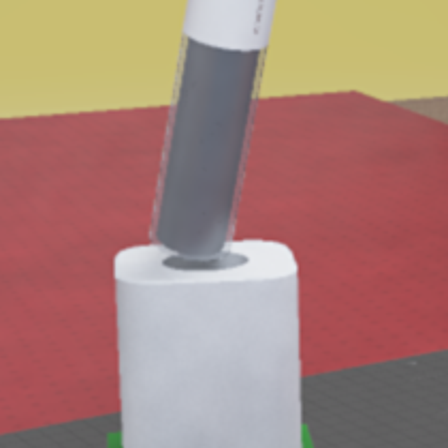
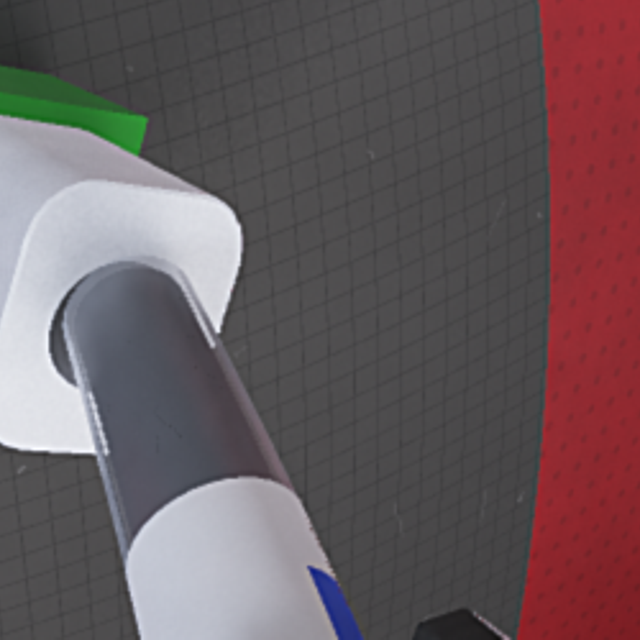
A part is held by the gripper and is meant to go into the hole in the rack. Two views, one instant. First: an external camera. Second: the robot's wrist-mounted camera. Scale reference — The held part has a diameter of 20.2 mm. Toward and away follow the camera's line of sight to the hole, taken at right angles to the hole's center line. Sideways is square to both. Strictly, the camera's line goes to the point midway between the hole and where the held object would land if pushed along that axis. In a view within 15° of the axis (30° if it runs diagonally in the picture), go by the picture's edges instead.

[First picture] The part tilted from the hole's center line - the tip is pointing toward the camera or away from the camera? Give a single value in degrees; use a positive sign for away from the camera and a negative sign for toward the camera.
10
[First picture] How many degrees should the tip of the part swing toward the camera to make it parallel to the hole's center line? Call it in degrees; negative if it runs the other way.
10
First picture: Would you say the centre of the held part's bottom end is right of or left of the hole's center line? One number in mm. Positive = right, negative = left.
-3.9
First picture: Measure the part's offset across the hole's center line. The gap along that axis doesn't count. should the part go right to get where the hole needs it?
yes
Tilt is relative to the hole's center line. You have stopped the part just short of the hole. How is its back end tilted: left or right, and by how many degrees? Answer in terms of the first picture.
Right, 11°
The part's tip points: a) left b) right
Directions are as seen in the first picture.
a
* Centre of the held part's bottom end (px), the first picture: (189, 246)
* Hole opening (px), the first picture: (205, 260)
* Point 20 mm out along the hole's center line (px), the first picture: (202, 180)
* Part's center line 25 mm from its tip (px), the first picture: (205, 150)
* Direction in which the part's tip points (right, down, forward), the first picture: [-0.15, 0.92, 0.35]
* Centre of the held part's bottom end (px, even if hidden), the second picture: (128, 312)
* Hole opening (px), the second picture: (113, 327)
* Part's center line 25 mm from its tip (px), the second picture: (165, 406)
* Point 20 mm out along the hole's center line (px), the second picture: (171, 379)
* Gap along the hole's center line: 4.0 mm
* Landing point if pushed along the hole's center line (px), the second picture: (118, 303)
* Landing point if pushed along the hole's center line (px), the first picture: (189, 262)
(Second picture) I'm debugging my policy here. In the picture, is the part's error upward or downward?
Upward
